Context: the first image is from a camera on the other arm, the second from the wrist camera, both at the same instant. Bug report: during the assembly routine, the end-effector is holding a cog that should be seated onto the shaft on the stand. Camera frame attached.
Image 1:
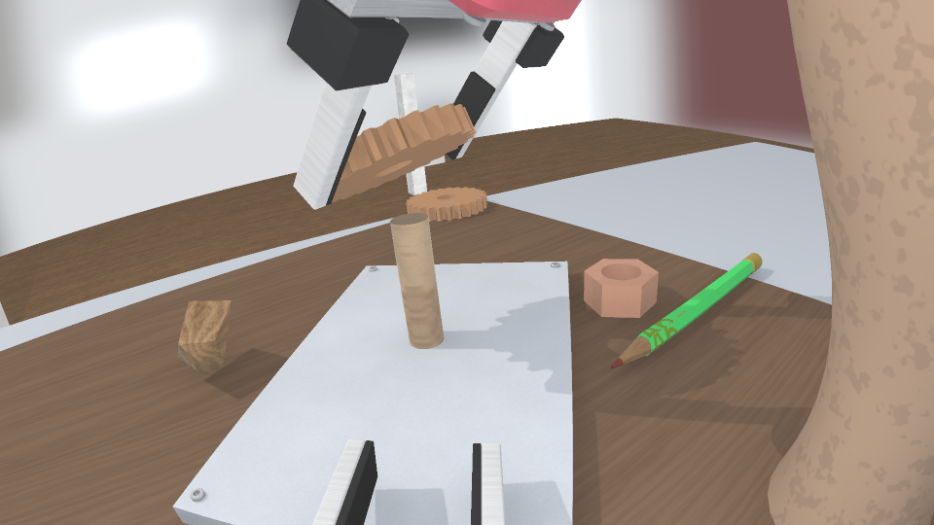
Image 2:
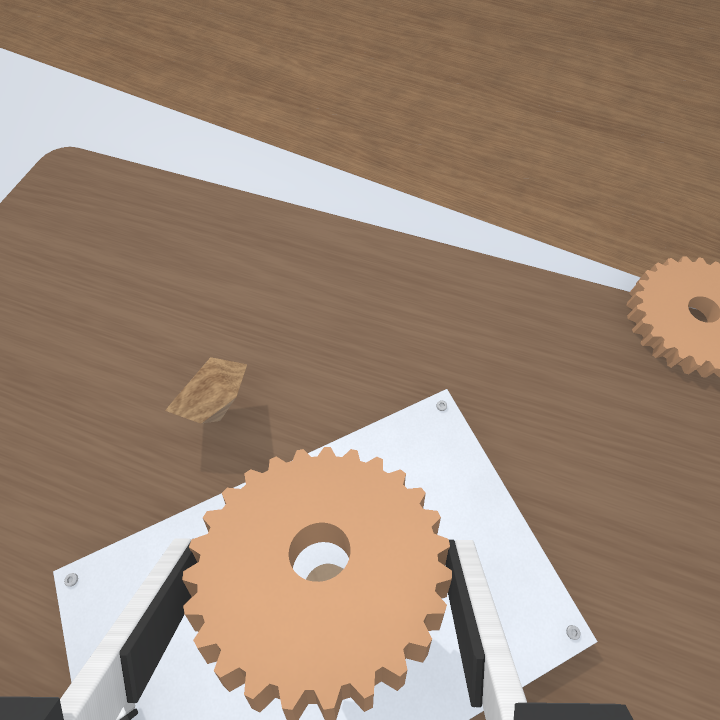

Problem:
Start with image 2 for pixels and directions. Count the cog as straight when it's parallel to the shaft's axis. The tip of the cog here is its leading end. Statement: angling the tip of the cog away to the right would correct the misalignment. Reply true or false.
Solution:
true
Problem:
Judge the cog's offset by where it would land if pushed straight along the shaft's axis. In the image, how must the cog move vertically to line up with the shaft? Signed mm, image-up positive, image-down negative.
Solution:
-4.1 mm
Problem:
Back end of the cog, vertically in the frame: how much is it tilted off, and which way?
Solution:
24°, up
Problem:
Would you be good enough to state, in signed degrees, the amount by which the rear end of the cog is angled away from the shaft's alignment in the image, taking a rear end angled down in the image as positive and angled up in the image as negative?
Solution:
-24°
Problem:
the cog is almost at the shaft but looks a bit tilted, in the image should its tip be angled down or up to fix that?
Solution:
its tip should be angled up.
